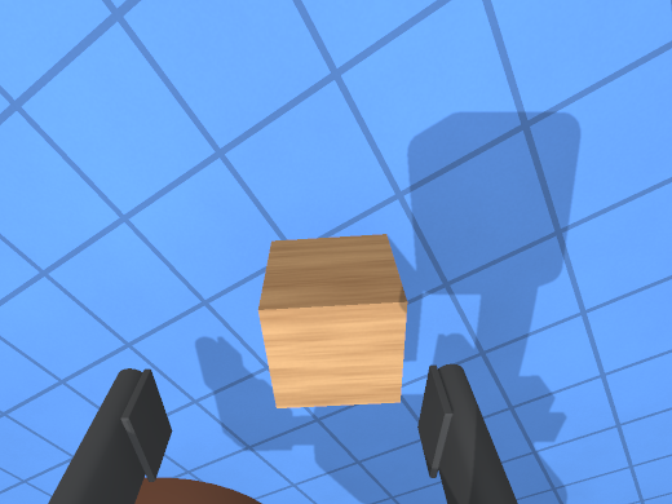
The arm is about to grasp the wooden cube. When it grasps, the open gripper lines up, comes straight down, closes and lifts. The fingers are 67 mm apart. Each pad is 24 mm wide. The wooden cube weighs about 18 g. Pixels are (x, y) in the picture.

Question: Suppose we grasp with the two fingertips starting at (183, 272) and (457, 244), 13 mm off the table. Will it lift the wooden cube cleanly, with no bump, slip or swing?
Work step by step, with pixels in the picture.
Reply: Way in: clear.
The fingers overlap it by 19 mm from their tips.
Width at the pads: 30 mm
Once gripped, the pads press on it head-on.
Weight: about 18 g
Center of mass: (333, 318), 13 mm horizontally from the middle of where it's gripped
The pads can hold that.
Answer: Yes.
